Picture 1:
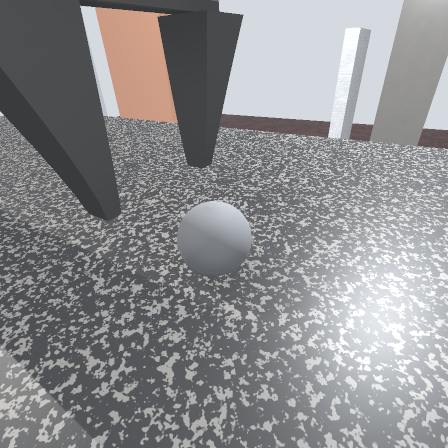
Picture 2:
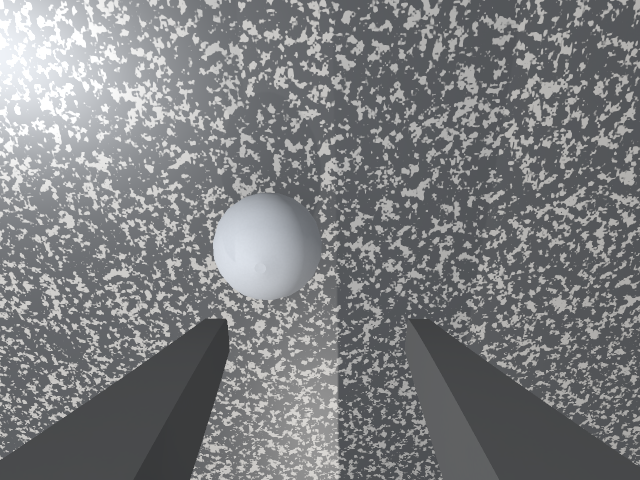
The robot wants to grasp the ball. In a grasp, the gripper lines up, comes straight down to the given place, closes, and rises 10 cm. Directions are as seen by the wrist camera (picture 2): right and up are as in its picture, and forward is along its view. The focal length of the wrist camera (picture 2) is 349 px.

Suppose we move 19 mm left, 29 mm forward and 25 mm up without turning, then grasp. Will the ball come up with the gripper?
Yes

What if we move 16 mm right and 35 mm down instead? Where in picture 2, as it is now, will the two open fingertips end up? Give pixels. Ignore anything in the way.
(275, 436) and (452, 436)

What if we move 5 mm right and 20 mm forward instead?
(254, 319) and (405, 320)

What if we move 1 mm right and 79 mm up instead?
(230, 97) and (407, 99)
